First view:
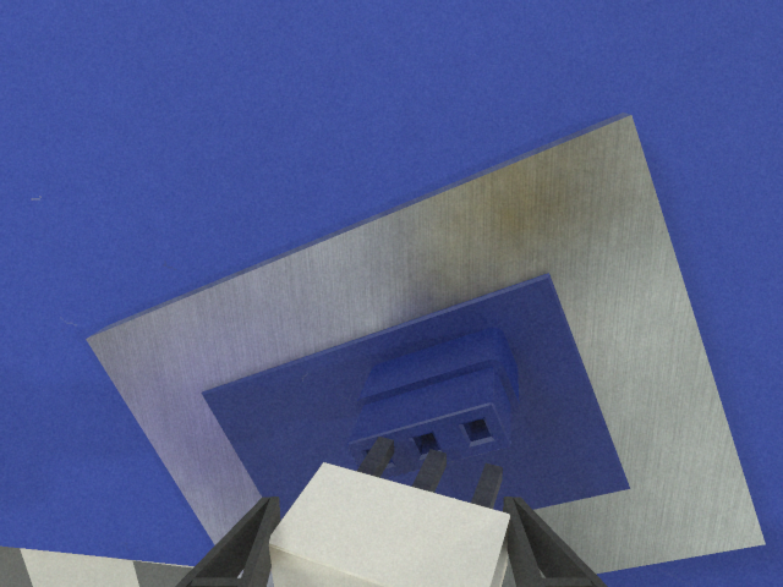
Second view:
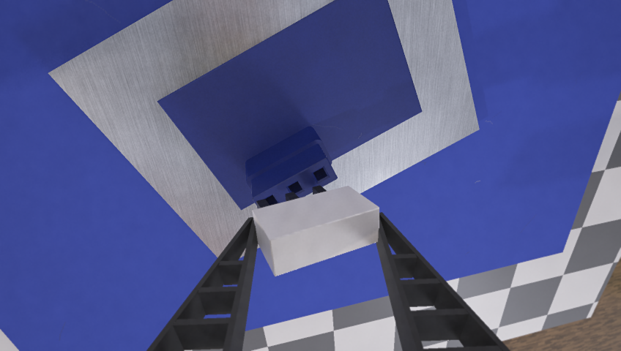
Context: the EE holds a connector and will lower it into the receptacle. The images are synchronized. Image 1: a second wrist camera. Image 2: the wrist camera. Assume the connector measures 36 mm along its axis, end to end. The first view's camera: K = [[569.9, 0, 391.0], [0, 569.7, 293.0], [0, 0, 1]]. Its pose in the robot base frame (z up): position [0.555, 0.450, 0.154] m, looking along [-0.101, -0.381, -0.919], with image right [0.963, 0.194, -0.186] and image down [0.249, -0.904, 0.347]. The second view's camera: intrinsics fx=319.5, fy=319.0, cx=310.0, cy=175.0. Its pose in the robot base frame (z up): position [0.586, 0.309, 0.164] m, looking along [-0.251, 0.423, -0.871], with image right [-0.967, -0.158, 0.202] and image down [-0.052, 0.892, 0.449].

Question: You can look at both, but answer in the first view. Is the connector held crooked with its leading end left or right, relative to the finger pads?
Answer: Right

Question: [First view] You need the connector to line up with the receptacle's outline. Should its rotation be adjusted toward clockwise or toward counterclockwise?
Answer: It should be adjusted toward counterclockwise.

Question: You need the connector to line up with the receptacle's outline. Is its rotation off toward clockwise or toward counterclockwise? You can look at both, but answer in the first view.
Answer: It's off toward clockwise.

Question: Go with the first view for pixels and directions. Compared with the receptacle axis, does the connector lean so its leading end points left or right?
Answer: Right

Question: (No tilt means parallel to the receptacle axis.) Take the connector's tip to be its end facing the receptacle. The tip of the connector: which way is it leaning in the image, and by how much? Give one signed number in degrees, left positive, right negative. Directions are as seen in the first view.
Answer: -11°

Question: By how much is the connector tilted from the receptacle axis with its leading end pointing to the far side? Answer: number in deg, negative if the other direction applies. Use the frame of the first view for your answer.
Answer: -8

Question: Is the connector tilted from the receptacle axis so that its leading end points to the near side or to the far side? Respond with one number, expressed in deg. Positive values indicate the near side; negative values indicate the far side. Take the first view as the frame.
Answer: 8

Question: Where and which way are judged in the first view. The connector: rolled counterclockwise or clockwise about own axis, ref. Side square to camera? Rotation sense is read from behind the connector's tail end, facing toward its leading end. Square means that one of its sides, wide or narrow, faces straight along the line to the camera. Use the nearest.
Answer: Counterclockwise
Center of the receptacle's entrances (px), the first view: (426, 445)
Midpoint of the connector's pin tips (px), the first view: (438, 457)
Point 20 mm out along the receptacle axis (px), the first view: (412, 508)
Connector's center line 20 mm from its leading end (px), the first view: (404, 528)
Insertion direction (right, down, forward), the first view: [0.19, -0.35, 0.92]
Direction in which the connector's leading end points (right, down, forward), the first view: [0.38, -0.42, 0.82]
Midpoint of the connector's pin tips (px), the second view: (289, 196)
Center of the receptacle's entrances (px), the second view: (295, 188)
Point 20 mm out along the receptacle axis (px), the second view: (304, 215)
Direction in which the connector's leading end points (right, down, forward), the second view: [-0.39, -0.32, 0.86]
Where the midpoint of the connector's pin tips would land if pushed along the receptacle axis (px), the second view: (288, 191)
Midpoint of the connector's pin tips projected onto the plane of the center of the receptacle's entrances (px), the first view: (440, 444)

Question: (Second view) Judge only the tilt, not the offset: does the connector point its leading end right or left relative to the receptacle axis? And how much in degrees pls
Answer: 13° left

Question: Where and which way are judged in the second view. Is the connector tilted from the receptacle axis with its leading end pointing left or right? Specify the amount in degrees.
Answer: 13° left
